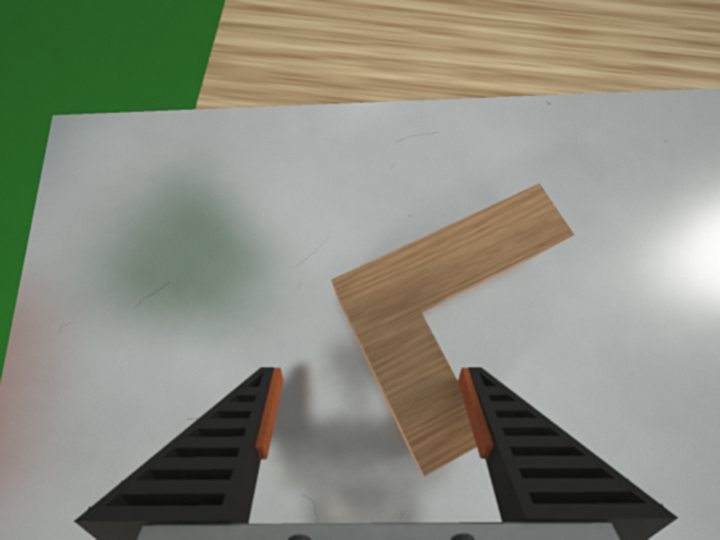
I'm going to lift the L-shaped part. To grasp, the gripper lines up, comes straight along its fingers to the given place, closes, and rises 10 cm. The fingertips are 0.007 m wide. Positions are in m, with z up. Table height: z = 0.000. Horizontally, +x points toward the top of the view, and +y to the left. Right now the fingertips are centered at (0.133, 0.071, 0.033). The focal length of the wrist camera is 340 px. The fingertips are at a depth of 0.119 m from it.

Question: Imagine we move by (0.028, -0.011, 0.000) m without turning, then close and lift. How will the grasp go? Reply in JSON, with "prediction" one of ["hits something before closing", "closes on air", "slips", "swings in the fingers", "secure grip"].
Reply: {"prediction": "closes on air"}

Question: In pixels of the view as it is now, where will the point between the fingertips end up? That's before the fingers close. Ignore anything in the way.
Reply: (398, 293)

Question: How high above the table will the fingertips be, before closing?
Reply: 0.033 m

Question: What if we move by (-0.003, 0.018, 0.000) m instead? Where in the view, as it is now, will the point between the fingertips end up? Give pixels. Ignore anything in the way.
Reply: (319, 382)

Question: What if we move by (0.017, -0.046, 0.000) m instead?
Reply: (495, 325)

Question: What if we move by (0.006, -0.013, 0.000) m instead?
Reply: (406, 355)

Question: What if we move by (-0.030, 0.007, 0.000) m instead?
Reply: (349, 468)
